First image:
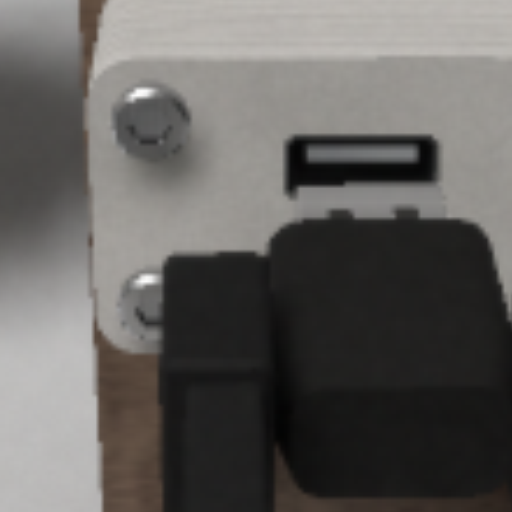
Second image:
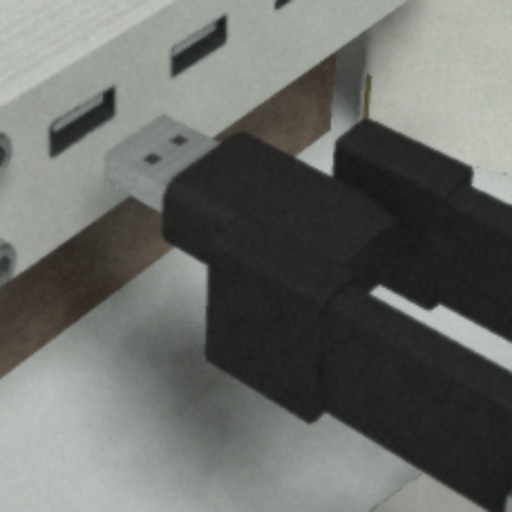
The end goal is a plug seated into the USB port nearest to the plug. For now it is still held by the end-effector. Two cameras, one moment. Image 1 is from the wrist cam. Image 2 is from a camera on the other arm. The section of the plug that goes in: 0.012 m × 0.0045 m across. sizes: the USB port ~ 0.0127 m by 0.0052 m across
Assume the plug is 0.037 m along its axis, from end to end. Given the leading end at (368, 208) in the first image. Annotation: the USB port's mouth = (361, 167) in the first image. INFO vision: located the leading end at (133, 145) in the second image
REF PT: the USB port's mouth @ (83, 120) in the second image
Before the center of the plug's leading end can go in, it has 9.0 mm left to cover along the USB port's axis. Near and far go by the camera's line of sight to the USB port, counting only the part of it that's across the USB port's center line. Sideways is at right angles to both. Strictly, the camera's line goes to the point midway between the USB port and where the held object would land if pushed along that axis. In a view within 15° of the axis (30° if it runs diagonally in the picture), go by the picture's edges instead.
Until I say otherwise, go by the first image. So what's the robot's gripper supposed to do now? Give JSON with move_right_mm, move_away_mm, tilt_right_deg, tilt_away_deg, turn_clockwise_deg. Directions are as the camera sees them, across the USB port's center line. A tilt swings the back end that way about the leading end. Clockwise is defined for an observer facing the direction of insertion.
{"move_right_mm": -0.1, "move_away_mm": 0.3, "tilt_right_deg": 0, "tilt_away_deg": 0, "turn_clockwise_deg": 0}

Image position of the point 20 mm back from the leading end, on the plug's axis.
(385, 323)

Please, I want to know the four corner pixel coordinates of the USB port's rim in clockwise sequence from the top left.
(288, 140), (435, 139), (433, 194), (288, 194)

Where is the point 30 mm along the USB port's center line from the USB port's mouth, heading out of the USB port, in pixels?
(385, 334)

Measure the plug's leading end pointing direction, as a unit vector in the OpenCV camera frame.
[0.01, -0.48, 0.88]

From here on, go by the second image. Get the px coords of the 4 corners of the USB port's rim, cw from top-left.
(50, 125), (114, 84), (115, 115), (51, 157)

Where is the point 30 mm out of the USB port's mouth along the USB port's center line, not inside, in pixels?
(258, 217)

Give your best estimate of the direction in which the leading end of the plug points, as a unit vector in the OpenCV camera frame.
[-0.73, -0.33, 0.60]

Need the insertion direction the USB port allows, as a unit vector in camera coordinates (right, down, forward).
[-0.73, -0.33, 0.60]

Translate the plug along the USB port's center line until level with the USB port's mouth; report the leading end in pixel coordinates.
(83, 118)

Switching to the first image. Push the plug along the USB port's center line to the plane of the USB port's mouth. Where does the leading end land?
(361, 163)
